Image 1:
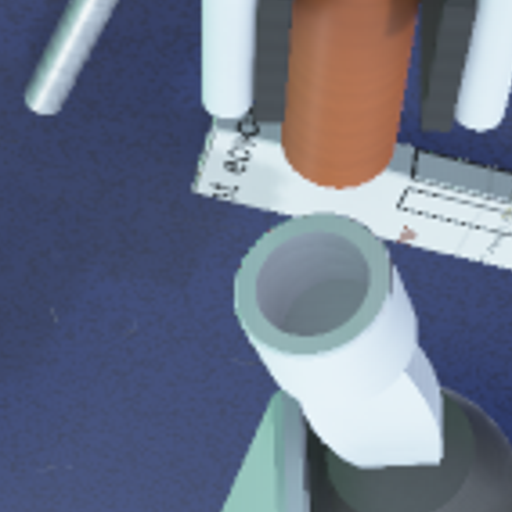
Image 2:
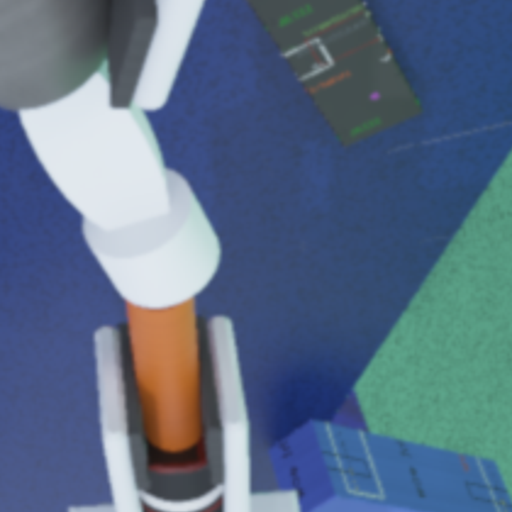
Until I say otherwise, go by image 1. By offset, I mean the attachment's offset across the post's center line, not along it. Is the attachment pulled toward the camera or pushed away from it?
pulled
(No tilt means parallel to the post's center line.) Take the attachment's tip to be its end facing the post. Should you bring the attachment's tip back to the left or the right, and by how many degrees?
The right, 16°
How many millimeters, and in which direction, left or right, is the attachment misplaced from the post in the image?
1 mm, left
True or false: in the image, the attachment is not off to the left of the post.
False
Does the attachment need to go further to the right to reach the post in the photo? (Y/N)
Y
